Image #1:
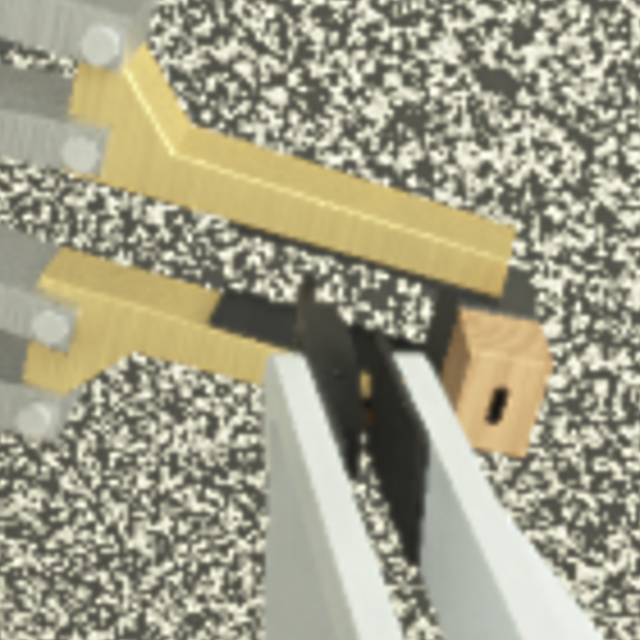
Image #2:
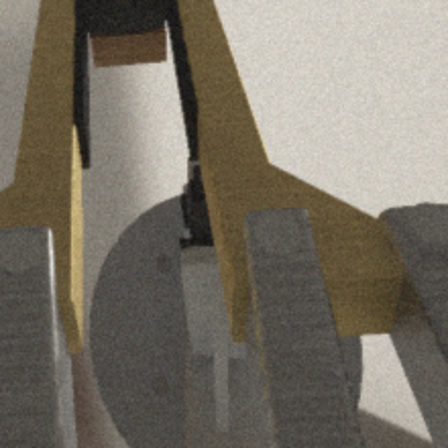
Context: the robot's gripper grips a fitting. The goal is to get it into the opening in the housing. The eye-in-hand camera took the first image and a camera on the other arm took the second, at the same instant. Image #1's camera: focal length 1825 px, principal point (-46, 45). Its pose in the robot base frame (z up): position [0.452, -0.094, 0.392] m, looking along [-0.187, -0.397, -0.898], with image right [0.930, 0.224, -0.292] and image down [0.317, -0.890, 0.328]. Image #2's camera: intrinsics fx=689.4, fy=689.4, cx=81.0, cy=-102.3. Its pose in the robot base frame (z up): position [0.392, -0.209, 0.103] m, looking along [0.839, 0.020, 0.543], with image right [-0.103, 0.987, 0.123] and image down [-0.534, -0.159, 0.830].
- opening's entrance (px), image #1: (497, 405)
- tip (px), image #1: (304, 290)
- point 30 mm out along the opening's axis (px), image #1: (537, 571)
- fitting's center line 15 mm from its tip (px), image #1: (319, 354)
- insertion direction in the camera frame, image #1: [0.14, -0.38, 0.92]
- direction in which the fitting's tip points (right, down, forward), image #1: [0.08, -0.33, 0.94]
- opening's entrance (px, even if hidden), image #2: (129, 44)
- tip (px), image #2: (207, 168)
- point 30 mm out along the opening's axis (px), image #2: (136, 126)
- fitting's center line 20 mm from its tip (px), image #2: (210, 214)
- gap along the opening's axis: 0.2 mm
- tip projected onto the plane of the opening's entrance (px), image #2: (207, 167)
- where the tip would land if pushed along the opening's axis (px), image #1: (304, 289)
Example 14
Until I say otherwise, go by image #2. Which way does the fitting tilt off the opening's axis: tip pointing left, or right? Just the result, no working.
left
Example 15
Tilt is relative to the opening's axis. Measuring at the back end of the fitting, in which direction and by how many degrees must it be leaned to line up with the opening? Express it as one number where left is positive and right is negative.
+3°
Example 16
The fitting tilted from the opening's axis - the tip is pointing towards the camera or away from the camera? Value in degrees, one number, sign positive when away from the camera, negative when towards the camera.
-3
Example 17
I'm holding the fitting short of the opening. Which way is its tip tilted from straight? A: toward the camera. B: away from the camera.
A
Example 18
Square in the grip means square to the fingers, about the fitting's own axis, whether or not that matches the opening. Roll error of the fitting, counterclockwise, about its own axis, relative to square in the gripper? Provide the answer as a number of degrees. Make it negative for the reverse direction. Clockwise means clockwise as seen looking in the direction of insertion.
-5
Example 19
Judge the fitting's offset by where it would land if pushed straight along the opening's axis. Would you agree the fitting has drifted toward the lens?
Yes
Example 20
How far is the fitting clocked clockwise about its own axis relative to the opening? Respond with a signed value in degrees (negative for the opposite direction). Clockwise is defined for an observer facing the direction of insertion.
-3
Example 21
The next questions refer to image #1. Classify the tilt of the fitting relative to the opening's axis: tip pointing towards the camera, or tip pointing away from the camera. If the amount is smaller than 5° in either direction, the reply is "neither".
neither
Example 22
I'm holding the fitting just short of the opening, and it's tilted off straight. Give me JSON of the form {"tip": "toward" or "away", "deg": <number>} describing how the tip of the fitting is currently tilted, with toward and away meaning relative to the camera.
{"tip": "away", "deg": 2}
